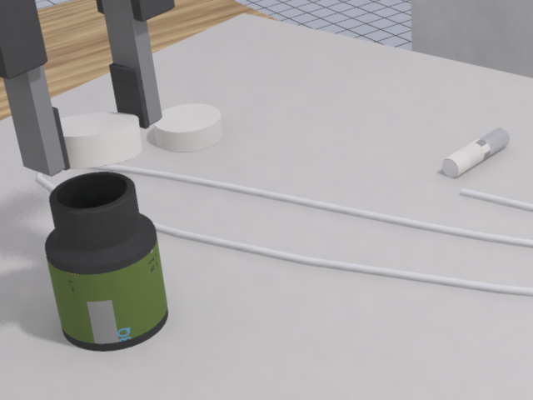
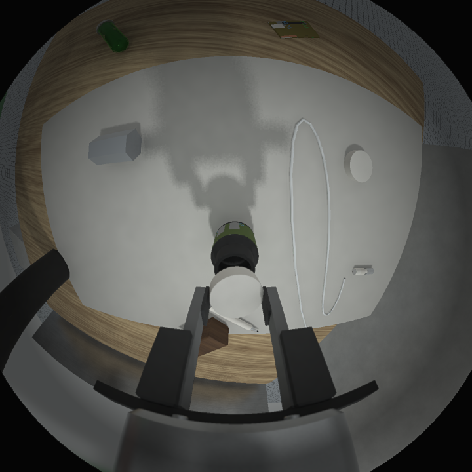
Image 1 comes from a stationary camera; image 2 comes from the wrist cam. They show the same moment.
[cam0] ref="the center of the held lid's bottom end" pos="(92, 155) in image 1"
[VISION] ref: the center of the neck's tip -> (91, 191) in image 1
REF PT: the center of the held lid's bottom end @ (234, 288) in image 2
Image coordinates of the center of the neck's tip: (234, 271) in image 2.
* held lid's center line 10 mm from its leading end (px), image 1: (89, 129)
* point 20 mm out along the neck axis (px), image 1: (83, 145)
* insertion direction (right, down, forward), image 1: [0.08, 0.87, 0.48]
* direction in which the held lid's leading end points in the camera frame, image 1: [0.08, 0.95, 0.30]
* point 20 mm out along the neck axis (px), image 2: (234, 286)
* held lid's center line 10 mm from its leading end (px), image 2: (236, 296)
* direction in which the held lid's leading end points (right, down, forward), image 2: [-0.15, -0.27, 0.95]
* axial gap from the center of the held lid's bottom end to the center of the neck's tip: 17 mm
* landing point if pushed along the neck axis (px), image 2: (234, 275)
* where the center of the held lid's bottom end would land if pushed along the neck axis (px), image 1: (99, 193)

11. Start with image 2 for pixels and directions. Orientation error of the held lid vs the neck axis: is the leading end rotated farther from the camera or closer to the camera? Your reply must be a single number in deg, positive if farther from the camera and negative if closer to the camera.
7.3

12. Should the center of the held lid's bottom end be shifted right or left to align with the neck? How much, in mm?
0 mm

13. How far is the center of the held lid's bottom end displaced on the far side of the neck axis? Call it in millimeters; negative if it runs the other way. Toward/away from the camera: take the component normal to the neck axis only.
5

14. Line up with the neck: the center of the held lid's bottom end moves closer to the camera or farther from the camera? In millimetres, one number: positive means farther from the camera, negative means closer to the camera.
-5

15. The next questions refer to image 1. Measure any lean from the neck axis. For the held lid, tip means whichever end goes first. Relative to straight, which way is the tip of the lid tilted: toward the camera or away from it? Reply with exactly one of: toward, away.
toward

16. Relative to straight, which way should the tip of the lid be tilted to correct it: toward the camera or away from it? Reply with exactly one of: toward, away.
away
